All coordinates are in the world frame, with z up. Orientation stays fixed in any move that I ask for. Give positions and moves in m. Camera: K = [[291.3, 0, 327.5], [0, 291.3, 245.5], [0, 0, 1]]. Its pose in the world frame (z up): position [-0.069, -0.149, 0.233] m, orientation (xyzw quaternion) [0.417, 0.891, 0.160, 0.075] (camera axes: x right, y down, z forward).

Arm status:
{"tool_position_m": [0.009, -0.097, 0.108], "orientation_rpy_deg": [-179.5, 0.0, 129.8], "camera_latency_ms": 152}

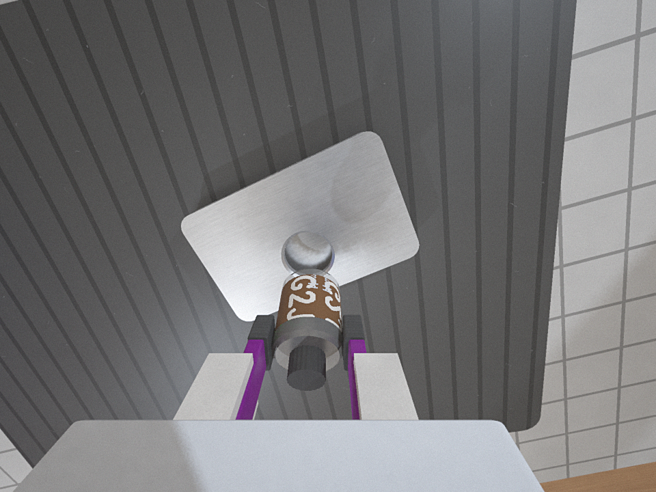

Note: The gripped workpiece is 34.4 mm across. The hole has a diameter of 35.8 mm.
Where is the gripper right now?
[0.009, -0.097, 0.108]
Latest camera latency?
152 ms
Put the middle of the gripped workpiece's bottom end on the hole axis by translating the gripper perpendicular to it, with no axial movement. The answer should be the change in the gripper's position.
[0.000, -0.006, 0.000]
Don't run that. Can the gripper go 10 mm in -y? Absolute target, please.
[0.009, -0.107, 0.108]
